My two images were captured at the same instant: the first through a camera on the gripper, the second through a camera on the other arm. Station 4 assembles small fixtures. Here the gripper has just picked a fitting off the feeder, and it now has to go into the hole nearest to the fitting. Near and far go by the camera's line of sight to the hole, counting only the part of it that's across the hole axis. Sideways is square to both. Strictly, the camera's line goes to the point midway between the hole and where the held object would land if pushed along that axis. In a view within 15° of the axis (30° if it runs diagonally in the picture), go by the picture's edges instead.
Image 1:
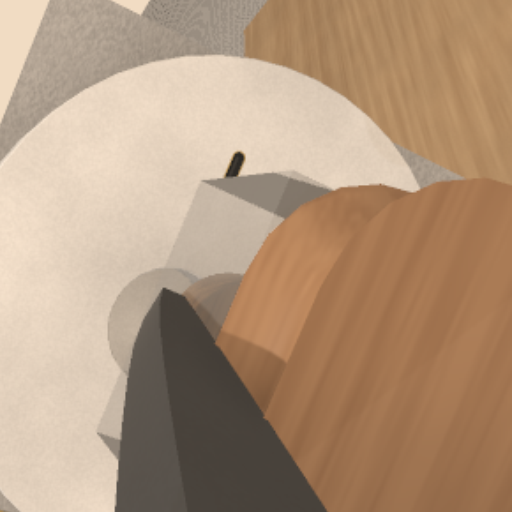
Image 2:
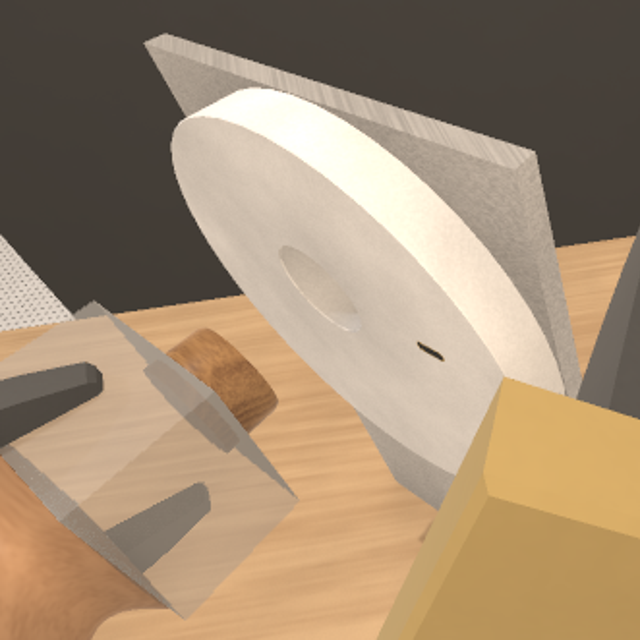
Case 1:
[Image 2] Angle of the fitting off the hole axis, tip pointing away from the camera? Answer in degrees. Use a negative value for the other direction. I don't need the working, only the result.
0.0
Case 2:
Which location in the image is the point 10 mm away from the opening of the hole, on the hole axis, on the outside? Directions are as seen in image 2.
[287, 316]
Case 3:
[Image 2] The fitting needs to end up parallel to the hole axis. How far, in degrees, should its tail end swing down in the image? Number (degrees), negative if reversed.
0.0
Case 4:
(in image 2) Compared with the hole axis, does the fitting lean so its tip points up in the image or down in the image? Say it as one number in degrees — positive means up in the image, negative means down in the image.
0.0
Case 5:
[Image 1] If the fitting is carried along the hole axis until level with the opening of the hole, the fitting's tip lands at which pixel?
[171, 315]
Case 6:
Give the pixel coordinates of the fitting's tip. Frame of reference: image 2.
[240, 366]
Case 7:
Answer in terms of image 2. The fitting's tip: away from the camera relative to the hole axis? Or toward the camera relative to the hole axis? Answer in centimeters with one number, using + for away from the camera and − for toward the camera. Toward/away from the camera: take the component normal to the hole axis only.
-0.26
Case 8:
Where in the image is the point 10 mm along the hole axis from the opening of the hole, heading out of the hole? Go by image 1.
[183, 336]
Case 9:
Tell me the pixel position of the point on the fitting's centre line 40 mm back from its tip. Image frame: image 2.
[61, 515]
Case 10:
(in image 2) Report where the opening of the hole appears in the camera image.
[319, 290]
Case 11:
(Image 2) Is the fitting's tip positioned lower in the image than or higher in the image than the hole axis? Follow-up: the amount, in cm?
Lower, 0.22 cm
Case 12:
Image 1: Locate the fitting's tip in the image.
[221, 336]
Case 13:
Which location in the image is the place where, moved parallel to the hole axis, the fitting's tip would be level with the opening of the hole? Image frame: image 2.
[327, 294]
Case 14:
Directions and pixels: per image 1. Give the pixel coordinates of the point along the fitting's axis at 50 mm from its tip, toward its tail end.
[414, 418]
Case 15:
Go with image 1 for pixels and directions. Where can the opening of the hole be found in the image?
[166, 328]
